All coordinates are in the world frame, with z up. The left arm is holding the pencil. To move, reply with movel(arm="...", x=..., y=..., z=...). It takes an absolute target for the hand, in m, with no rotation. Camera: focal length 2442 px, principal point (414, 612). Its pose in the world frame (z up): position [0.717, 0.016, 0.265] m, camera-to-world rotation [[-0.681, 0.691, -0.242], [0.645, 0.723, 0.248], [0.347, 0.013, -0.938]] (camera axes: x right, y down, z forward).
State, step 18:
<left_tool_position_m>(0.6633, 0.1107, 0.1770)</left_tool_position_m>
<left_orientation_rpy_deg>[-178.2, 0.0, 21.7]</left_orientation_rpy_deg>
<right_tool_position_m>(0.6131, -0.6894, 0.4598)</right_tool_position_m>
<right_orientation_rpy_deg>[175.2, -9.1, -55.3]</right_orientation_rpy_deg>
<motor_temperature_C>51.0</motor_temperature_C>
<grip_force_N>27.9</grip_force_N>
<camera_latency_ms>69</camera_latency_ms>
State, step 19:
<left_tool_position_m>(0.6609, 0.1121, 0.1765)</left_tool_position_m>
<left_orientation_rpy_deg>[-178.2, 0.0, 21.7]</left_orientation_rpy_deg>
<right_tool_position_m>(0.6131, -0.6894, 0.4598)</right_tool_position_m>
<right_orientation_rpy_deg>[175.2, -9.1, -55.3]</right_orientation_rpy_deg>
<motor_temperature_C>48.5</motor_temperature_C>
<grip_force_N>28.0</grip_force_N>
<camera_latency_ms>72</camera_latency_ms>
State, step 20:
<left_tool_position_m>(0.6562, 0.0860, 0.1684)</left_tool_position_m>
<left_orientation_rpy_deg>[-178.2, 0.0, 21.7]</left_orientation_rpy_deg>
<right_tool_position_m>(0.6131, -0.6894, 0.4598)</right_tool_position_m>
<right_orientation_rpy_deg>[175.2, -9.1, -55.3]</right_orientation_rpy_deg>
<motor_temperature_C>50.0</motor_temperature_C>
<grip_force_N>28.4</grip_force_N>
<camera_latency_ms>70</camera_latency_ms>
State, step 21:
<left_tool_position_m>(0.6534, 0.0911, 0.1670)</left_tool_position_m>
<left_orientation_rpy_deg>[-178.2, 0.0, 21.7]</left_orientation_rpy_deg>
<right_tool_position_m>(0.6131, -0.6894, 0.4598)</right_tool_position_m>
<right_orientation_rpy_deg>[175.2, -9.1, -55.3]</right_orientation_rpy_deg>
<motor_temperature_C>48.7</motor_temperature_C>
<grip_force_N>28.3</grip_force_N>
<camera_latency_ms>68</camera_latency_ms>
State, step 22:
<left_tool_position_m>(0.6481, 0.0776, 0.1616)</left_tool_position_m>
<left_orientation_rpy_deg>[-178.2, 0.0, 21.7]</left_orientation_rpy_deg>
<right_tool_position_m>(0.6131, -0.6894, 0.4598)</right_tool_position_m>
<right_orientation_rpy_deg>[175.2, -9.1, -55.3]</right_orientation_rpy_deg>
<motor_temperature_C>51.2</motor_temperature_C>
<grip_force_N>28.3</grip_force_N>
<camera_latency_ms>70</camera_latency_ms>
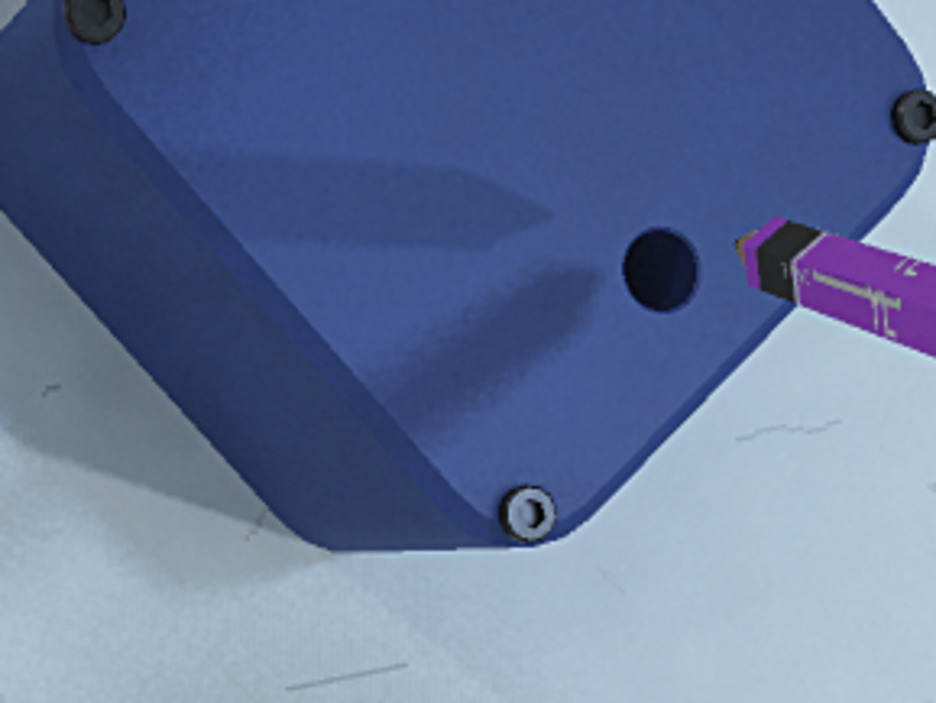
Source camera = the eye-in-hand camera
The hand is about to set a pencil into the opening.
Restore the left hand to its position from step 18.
movel(arm="left", x=0.6633, y=0.1107, z=0.1770)
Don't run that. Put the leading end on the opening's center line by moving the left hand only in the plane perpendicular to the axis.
movel(arm="left", x=0.6478, y=0.0784, z=0.1616)
